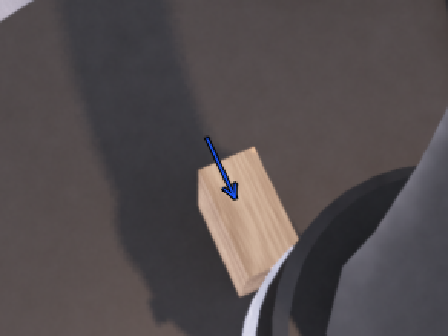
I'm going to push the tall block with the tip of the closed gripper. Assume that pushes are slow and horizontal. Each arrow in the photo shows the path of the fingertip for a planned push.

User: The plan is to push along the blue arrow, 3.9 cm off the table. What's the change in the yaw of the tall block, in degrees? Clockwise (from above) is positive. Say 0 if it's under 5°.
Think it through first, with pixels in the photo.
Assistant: The push goes from (207, 138) to (234, 197).
In the photo, it goes mostly down.
The center of mass is at (246, 227). Projected to the push's height, it's at (247, 223).
The push's line passes through the center of mass.
Pushing down, through the center of mass, slides it with almost no turn.
Answer: 0
